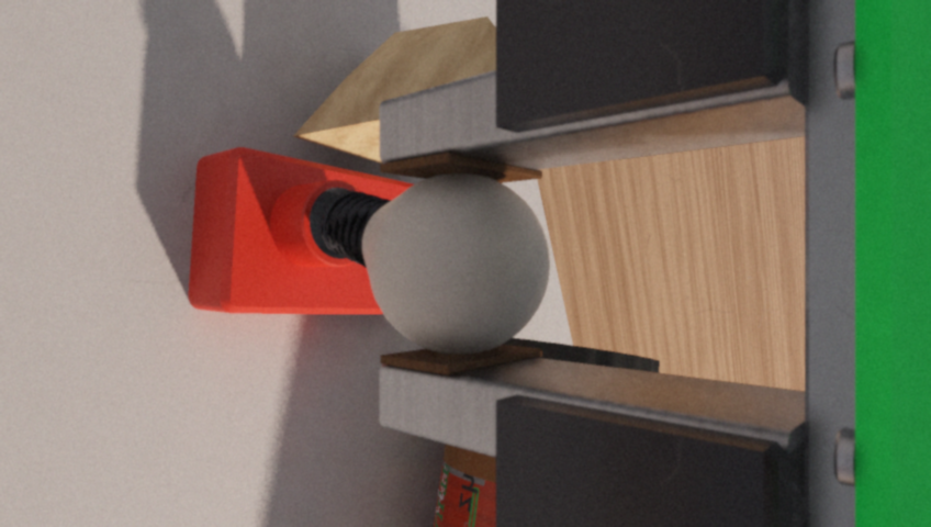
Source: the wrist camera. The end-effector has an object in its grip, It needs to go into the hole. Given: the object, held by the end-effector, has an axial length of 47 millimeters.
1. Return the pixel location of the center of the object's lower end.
x=348, y=222
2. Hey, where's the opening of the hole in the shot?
x=340, y=223
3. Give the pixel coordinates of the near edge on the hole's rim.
x=309, y=225
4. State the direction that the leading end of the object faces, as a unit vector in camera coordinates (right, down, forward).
[-0.71, -0.26, 0.65]
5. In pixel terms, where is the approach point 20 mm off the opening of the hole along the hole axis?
x=405, y=218
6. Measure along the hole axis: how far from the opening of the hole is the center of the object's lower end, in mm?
3 mm
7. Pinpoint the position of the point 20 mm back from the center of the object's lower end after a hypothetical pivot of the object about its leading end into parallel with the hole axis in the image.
x=415, y=217
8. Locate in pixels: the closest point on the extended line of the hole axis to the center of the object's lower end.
x=349, y=222
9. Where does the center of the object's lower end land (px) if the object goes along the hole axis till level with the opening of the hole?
x=340, y=223
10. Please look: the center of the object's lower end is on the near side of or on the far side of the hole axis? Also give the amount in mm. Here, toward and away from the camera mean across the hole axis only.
0 mm
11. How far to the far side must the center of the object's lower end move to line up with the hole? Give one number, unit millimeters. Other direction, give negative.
0
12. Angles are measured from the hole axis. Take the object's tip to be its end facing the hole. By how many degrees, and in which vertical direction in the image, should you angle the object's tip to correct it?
15° down
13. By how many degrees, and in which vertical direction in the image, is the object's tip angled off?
15° up
